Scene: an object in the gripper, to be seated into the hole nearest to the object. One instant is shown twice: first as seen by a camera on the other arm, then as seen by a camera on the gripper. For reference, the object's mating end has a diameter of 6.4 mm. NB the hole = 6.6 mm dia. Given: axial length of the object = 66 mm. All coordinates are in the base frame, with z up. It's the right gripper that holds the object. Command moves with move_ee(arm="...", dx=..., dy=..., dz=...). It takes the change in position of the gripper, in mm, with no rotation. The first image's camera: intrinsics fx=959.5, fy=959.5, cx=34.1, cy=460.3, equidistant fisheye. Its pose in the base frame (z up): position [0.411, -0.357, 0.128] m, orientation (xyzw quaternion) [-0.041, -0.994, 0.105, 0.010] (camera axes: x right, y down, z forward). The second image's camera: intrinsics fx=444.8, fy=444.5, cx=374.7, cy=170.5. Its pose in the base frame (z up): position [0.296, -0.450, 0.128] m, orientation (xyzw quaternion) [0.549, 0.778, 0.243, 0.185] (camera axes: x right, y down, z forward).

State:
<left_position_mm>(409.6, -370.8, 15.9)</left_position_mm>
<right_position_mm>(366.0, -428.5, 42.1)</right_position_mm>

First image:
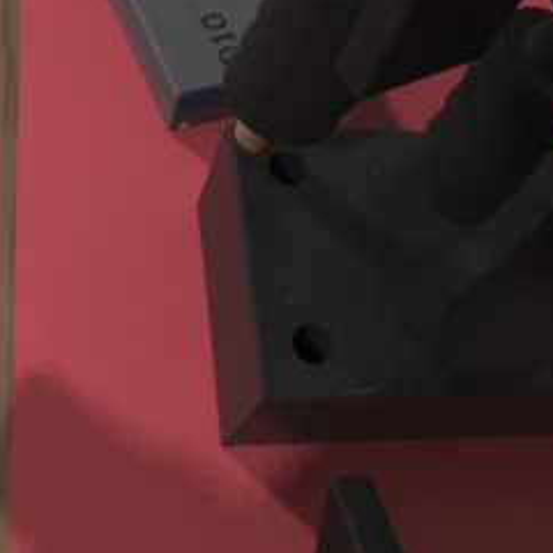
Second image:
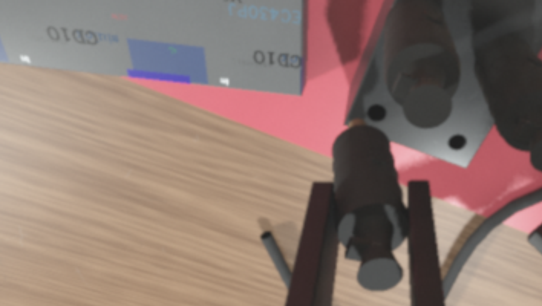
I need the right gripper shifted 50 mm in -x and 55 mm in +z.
move_ee(arm="right", dx=-50.0, dy=0.0, dz=55.0)

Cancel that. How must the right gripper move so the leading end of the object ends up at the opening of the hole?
move_ee(arm="right", dx=-5.5, dy=4.7, dz=-2.8)
